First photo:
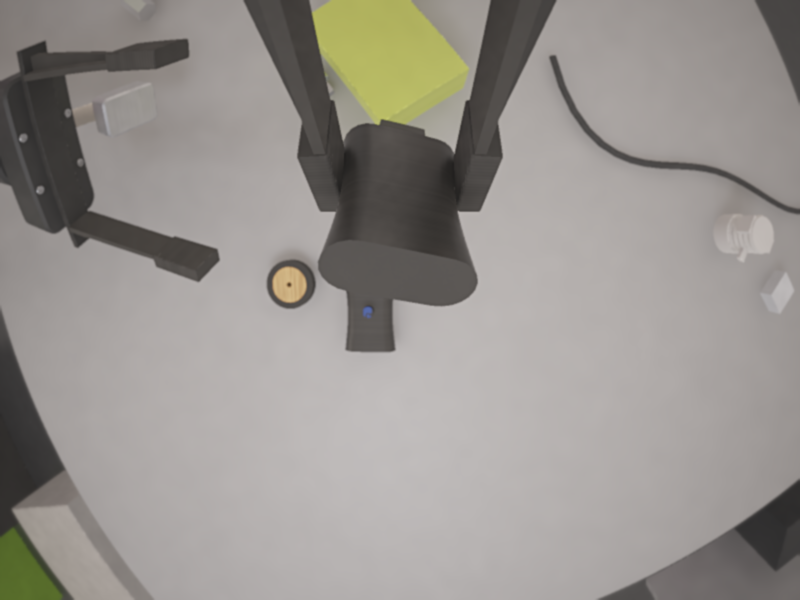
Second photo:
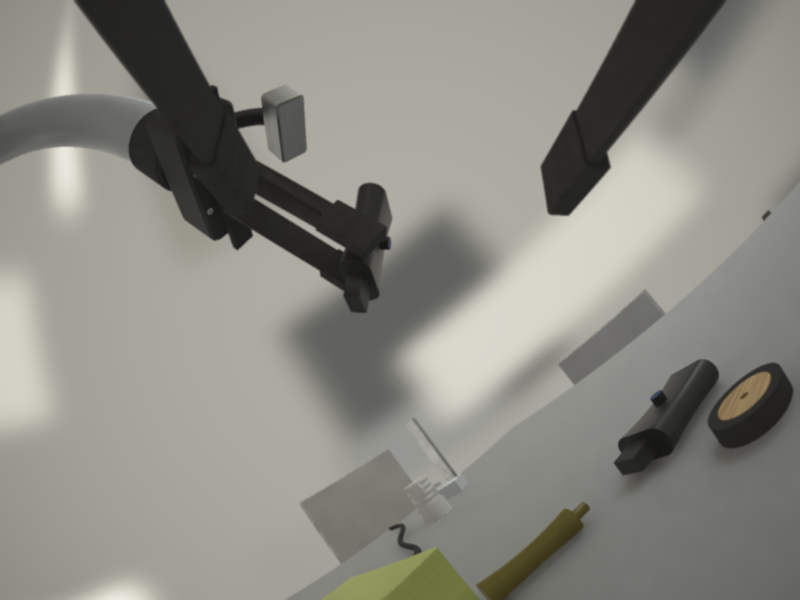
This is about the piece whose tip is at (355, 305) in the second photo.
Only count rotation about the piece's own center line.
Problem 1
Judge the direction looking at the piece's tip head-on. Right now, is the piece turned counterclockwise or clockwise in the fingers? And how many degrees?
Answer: Counterclockwise, 15°
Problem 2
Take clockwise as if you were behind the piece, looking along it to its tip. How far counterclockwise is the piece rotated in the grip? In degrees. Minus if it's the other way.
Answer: -15
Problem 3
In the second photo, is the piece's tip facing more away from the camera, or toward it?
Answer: Toward
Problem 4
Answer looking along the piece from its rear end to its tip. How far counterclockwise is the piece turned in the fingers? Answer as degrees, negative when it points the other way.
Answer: -15
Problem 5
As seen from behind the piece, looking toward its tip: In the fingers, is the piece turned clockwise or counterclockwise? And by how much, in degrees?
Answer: Clockwise, 15°
